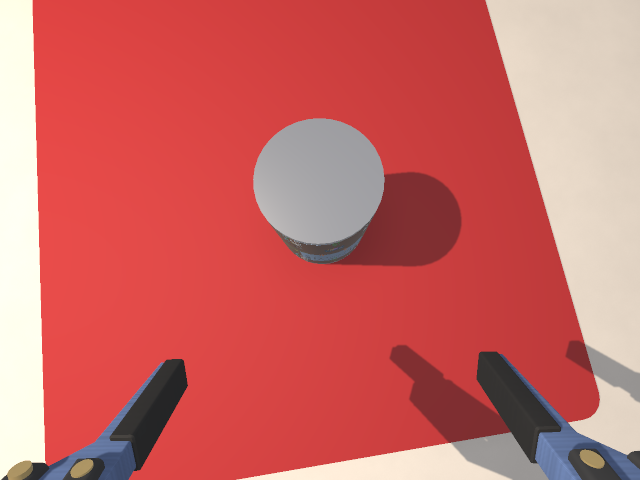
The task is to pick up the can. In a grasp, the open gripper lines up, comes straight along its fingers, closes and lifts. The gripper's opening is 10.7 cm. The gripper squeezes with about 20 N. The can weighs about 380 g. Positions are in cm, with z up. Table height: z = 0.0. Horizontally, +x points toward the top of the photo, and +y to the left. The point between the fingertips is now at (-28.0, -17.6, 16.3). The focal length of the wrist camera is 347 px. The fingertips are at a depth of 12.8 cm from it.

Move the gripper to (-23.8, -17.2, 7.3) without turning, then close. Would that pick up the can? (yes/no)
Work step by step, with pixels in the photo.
Open fingertips: (239, 275) and (405, 270)
Their height above the table: 7.3 cm
Way in: clear.
Between the pads: nothing. They close 1.0 cm to the side of it.
Answer: no
